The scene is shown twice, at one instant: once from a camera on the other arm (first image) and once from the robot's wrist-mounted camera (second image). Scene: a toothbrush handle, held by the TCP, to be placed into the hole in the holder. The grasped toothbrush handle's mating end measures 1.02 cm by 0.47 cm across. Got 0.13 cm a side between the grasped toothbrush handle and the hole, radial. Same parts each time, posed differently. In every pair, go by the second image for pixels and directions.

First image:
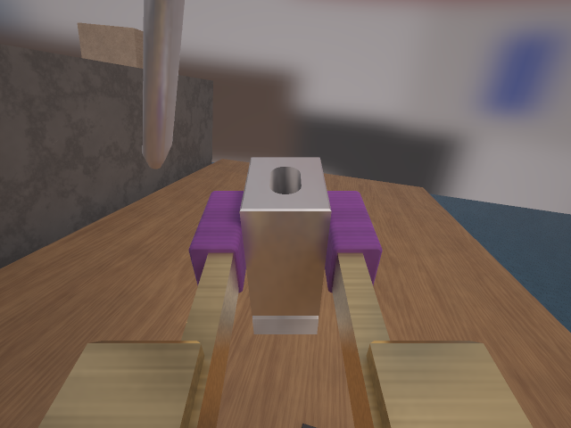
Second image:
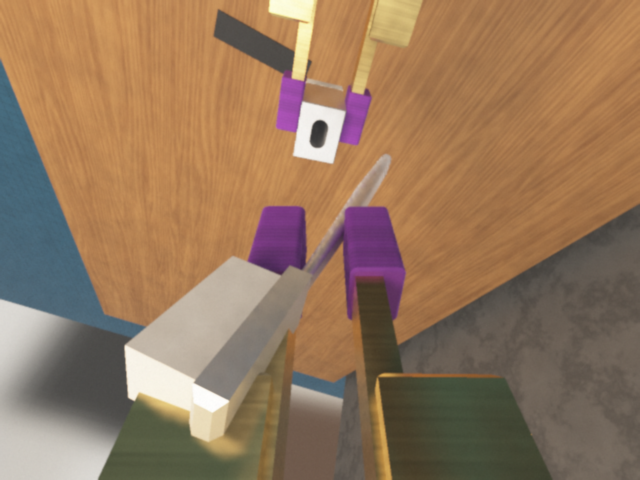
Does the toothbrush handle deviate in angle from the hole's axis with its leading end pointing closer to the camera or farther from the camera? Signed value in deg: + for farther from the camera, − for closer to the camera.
15
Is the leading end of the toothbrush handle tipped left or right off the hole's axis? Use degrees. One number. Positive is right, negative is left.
14
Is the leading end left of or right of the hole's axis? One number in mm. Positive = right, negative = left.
26.2
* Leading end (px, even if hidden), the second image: (385, 163)
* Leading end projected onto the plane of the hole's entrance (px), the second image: (384, 162)
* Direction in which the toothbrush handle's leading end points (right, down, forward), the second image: [0.31, -0.41, 0.86]

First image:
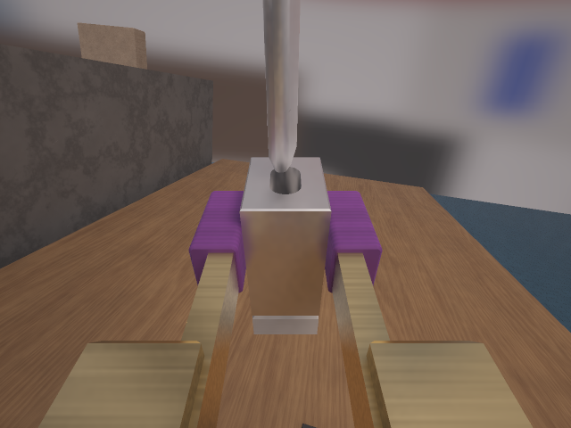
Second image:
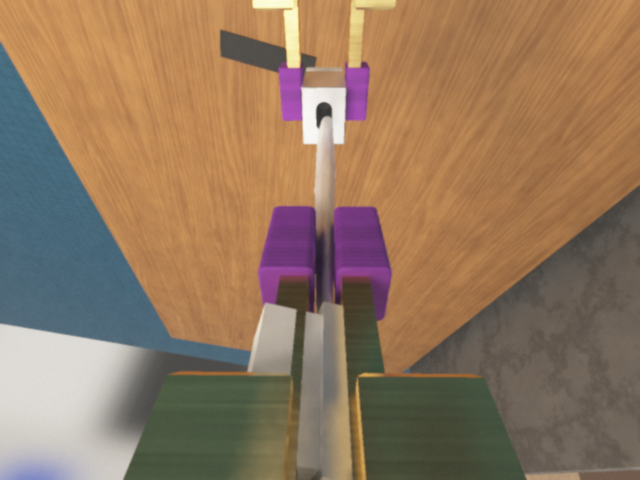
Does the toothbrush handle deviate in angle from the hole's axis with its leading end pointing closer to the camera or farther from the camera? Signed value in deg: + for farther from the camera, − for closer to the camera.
0
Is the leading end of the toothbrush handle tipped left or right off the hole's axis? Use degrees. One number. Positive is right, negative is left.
0
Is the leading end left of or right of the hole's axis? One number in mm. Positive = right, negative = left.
0.6
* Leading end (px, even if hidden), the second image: (325, 125)
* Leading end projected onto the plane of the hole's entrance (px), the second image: (325, 124)
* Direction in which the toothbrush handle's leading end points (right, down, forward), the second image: [0.01, -0.60, 0.80]

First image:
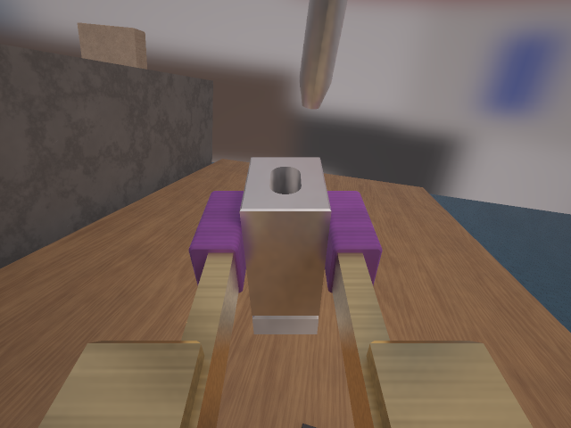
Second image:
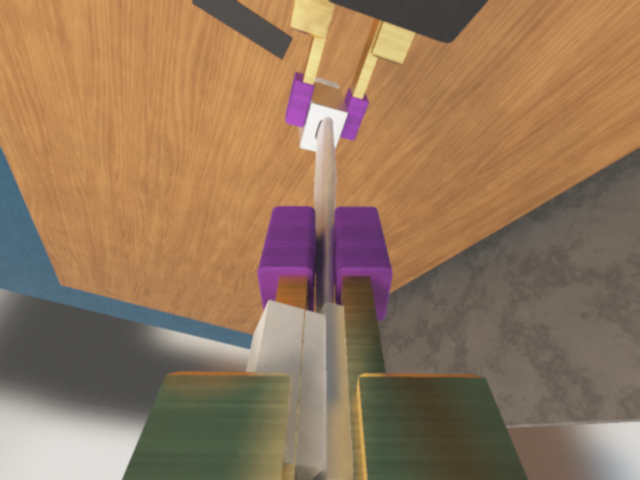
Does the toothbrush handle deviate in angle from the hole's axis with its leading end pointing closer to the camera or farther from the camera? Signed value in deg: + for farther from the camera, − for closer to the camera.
6
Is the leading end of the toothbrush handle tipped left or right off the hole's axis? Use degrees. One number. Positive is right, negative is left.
4
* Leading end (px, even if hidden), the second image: (325, 125)
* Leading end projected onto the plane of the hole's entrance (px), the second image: (321, 107)
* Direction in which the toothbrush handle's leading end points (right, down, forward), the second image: [0.01, -0.60, 0.80]

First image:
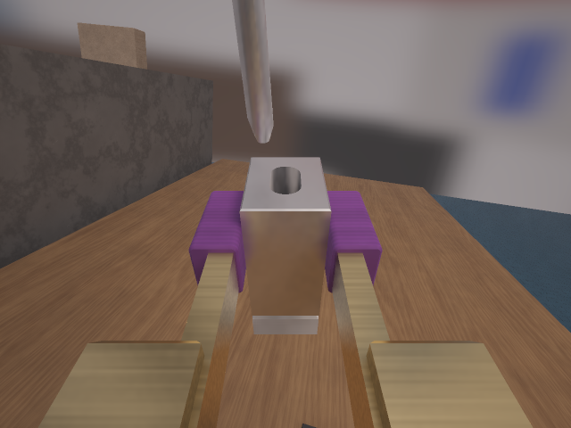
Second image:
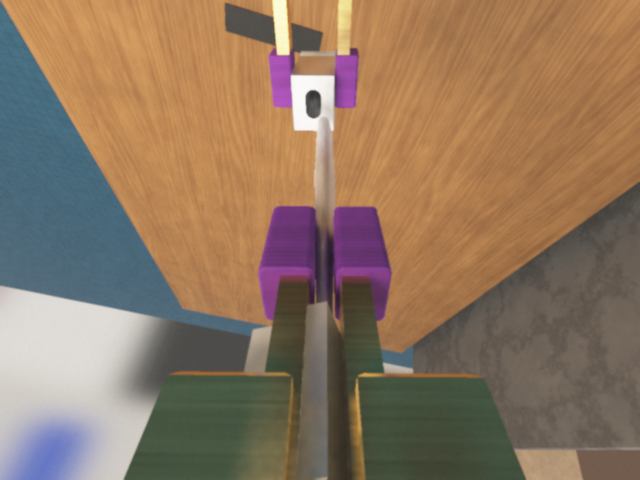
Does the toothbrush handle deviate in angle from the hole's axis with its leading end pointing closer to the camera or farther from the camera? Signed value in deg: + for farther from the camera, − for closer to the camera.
4
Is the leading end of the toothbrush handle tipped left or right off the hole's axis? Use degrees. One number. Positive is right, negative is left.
-2
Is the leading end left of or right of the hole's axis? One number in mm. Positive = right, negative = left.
6.5
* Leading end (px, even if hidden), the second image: (325, 125)
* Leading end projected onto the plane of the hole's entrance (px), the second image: (325, 118)
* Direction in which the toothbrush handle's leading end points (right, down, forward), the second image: [0.01, -0.60, 0.80]

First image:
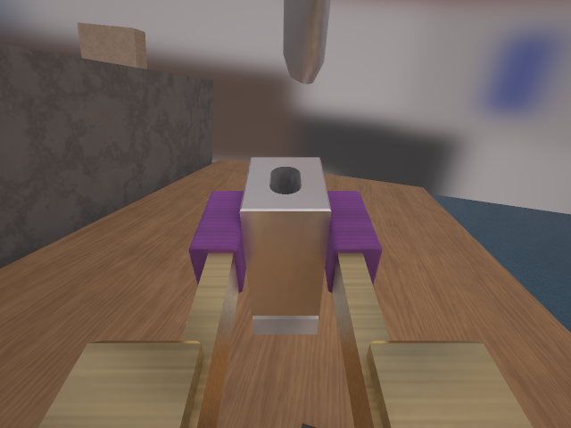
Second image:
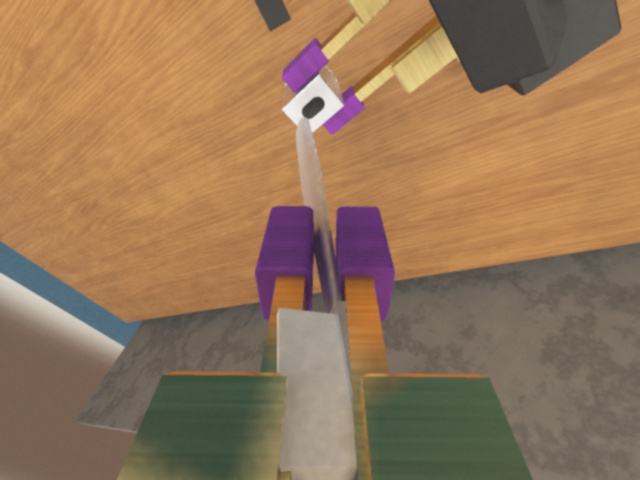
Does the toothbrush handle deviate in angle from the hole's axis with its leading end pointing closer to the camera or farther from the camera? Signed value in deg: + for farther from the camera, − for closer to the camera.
5
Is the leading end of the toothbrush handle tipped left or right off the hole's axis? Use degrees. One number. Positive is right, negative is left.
-3
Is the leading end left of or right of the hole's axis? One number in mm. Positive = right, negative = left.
-5.4
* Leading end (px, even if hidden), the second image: (301, 126)
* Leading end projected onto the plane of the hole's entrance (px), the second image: (301, 109)
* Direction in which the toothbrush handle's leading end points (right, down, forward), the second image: [-0.10, -0.59, 0.80]

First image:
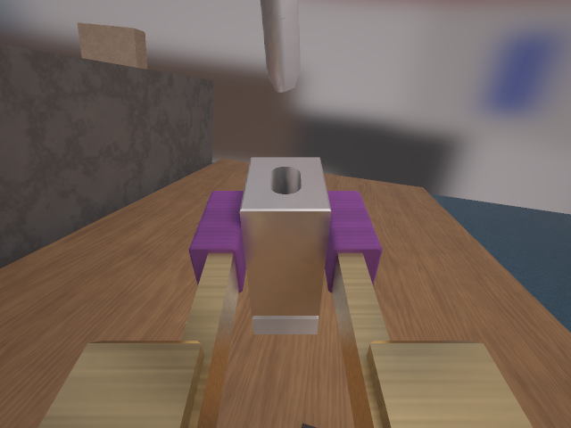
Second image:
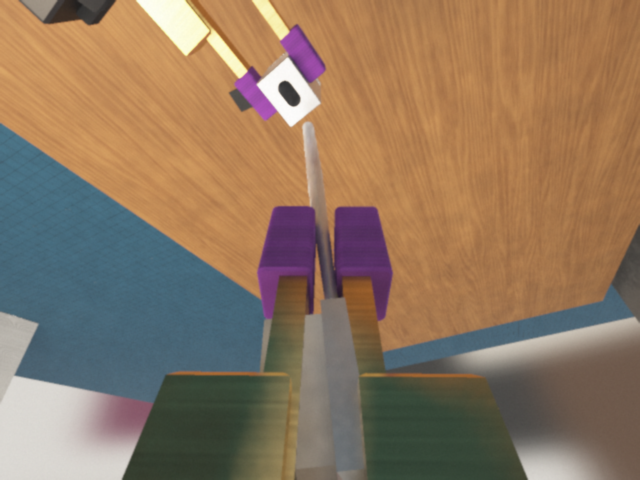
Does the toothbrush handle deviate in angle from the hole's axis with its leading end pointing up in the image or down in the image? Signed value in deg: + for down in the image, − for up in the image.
1
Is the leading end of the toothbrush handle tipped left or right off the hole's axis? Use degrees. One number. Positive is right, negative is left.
-4
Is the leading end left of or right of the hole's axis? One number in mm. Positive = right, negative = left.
8.8
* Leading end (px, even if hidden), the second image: (308, 131)
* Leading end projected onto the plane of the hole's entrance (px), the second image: (309, 119)
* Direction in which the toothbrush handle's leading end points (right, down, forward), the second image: [-0.07, -0.57, 0.82]
